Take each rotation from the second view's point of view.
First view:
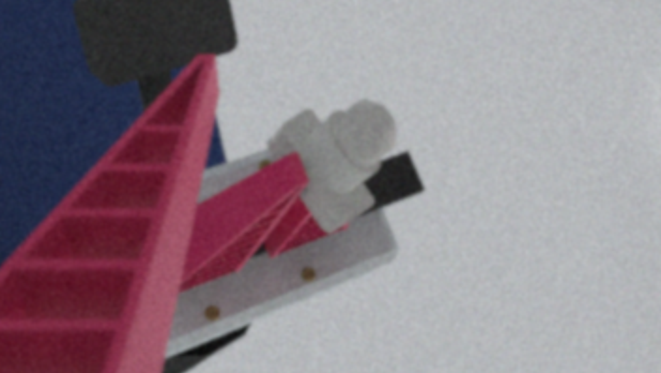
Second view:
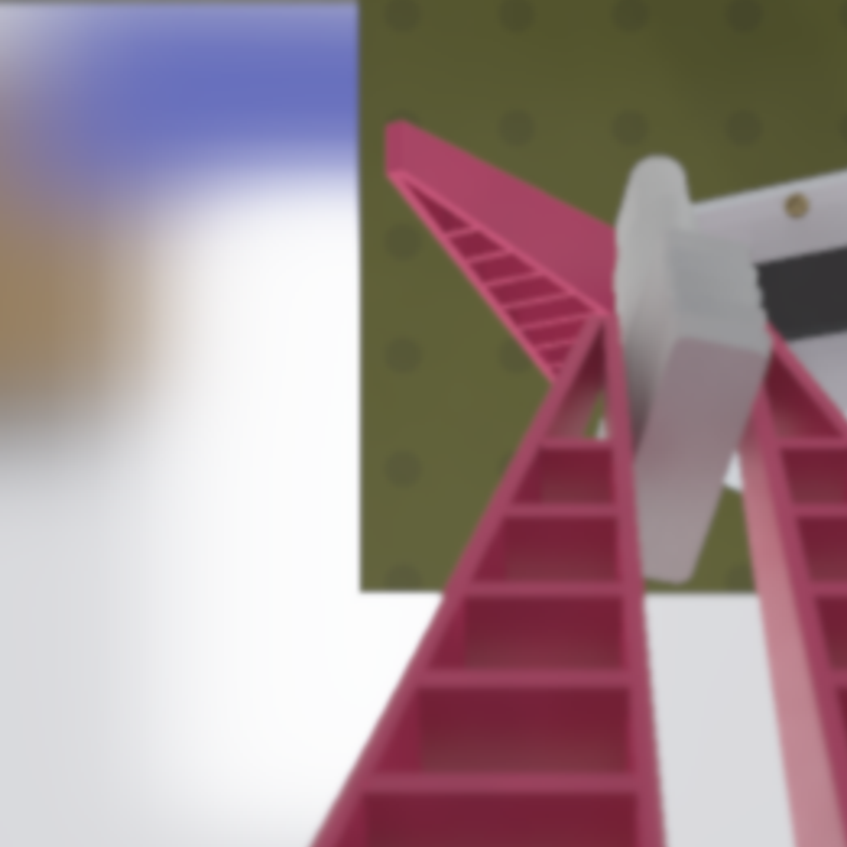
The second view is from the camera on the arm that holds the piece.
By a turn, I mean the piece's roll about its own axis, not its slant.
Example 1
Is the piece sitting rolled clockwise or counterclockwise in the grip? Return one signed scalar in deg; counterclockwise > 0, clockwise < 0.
-13
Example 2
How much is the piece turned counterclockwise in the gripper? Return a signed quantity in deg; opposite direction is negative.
-13
